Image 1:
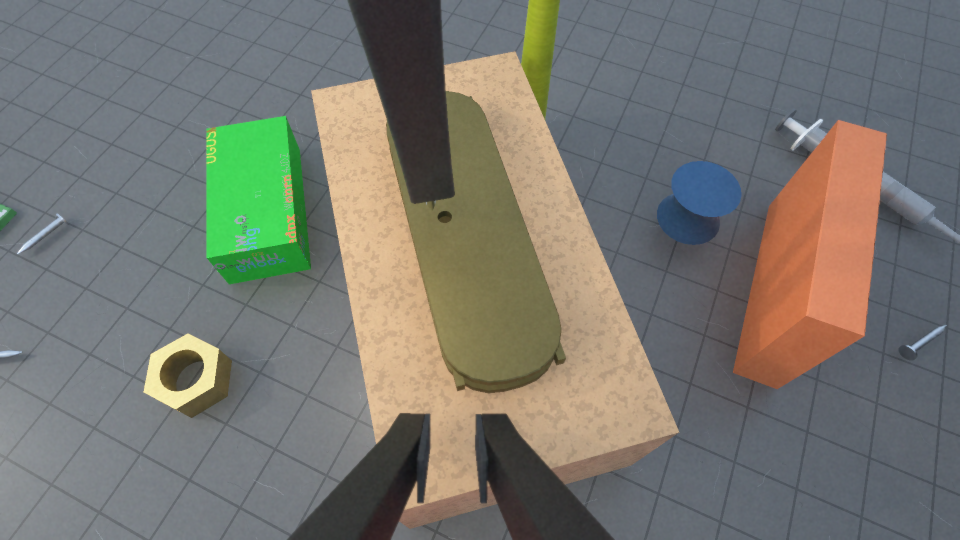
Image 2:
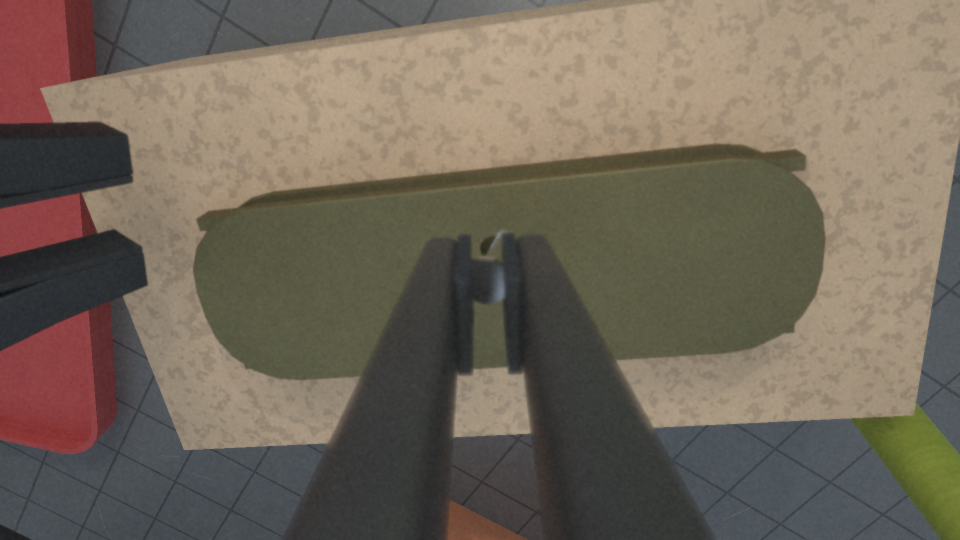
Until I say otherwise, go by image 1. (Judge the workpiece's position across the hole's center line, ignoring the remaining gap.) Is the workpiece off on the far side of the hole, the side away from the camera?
Yes
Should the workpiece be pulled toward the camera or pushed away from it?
pulled
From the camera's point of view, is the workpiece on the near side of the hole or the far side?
The far side.
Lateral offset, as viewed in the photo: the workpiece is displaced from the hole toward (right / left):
Left
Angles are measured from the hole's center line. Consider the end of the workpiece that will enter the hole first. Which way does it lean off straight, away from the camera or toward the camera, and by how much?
Away from the camera, 5°
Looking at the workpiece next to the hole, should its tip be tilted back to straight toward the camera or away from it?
Its tip should be tilted back toward the camera.
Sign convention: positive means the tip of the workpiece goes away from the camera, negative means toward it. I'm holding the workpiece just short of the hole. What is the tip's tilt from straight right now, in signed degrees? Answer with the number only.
5
